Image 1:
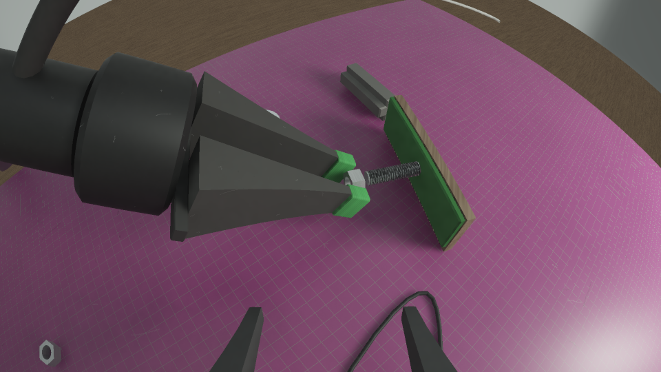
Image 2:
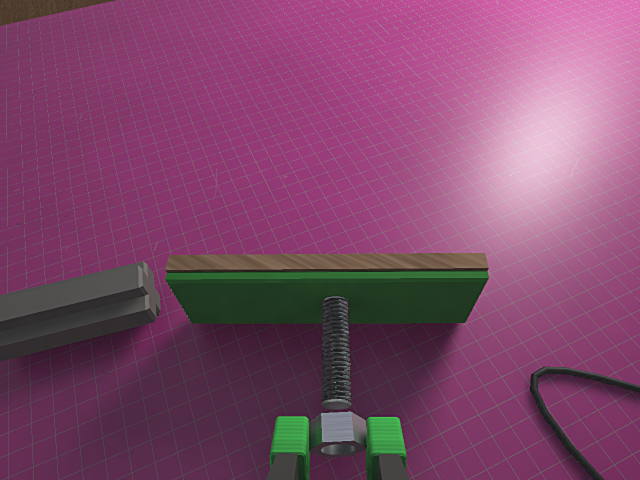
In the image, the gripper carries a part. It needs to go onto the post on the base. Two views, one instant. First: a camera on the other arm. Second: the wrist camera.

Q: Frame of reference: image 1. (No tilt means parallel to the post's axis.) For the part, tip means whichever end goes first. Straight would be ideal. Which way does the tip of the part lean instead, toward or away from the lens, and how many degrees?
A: Away from the lens, 6°
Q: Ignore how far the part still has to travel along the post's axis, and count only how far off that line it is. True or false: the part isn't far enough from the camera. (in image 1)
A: False
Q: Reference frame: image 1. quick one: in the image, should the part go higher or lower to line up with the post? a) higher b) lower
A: a
